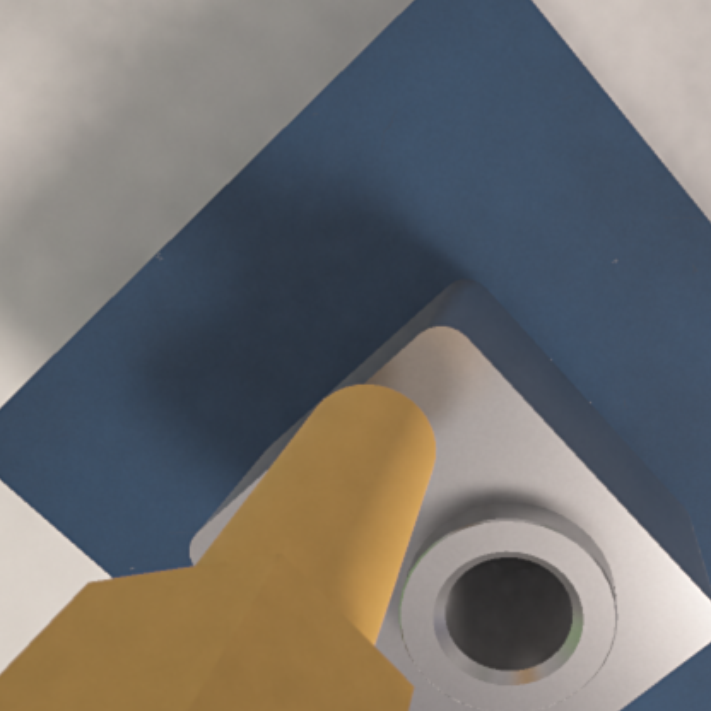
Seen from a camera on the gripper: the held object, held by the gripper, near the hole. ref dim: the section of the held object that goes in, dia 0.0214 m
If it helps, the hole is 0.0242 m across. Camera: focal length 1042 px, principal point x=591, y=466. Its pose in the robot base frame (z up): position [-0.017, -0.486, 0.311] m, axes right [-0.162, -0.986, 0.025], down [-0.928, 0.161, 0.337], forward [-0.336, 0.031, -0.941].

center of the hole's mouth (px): x=508, y=620
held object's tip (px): x=370, y=447
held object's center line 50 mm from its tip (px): x=299, y=582
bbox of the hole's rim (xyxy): [444, 561, 572, 676]
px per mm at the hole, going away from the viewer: 4.8
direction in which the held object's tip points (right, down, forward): [-0.03, -0.34, 0.94]
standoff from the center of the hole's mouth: 1.2 cm
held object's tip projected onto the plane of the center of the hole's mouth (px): x=382, y=425
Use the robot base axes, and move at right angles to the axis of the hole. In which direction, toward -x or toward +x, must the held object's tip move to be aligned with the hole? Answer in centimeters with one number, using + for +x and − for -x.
-4.1
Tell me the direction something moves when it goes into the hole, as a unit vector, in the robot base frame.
[0.00, 0.00, -1.00]
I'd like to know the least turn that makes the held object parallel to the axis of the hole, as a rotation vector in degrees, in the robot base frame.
[0, 0, 0]
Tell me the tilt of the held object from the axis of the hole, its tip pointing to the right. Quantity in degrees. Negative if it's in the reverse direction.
0
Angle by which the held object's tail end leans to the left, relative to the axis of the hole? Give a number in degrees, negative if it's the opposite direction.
0
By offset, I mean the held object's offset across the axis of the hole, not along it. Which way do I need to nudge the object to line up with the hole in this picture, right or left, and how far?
Right, 31 mm
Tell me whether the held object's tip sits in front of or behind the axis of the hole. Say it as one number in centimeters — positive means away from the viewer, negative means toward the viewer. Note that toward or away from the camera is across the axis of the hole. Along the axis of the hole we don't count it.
-3.1
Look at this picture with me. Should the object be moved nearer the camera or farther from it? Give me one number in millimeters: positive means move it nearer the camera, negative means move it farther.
-31 mm
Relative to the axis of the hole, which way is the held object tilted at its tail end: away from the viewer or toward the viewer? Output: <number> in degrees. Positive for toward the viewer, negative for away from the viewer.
0
